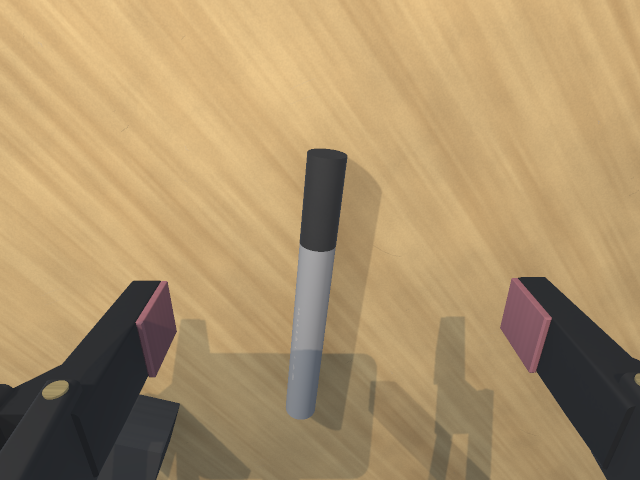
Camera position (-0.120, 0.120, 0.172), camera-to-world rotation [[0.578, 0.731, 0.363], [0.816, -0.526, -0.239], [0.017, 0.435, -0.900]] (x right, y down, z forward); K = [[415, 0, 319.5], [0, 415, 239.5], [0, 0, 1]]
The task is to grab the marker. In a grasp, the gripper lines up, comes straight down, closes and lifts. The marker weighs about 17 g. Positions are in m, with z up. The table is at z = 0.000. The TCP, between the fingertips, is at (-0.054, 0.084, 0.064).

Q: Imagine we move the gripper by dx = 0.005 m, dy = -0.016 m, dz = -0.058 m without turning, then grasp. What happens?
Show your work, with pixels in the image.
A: Open fingertips: (193, 255) and (423, 253)
Their height above the table: 0.006 m
Way in: clear.
The fingers overlap it by 0.010 m from their tips.
Width at the pads: 0.016 m
Once gripped, the pads press on it head-on.
Weight: about 17 g
Center of mass: (311, 299), 0.025 m horizontally from the middle of where it's gripped
The pads can hold that.
Answer: It's held firmly, and lifts cleanly.
